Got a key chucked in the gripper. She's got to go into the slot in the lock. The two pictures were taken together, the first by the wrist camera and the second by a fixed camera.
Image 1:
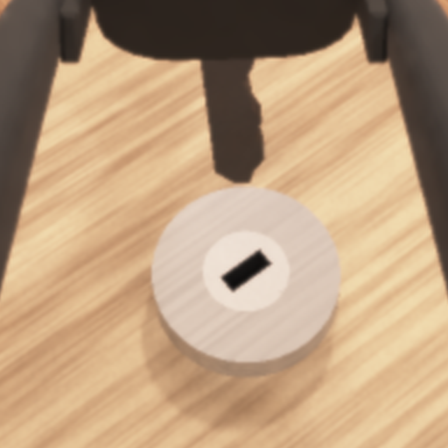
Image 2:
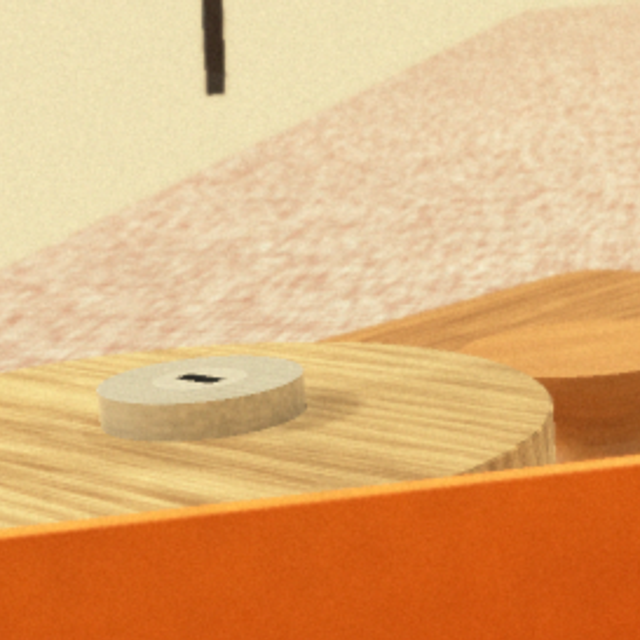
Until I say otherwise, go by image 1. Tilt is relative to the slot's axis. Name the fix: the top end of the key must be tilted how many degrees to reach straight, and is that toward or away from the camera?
3 degrees away from the camera
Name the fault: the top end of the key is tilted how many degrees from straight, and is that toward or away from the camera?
3 degrees toward the camera
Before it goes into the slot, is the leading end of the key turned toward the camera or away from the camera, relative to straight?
away
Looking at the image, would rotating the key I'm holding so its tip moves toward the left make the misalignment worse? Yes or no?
No
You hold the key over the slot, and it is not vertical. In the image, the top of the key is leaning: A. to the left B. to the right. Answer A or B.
A
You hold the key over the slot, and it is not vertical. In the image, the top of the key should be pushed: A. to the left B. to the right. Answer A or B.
B
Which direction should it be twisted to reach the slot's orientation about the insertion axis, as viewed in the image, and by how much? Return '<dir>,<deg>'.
counterclockwise,37
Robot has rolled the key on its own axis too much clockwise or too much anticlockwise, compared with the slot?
clockwise
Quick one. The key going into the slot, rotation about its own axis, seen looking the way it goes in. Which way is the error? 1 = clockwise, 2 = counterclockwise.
1
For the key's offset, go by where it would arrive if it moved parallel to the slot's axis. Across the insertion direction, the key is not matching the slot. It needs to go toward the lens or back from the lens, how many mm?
Back from the lens, 6 mm.
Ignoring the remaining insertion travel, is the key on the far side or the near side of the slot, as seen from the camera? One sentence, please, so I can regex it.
It is on the near side.
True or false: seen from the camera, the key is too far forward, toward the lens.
True
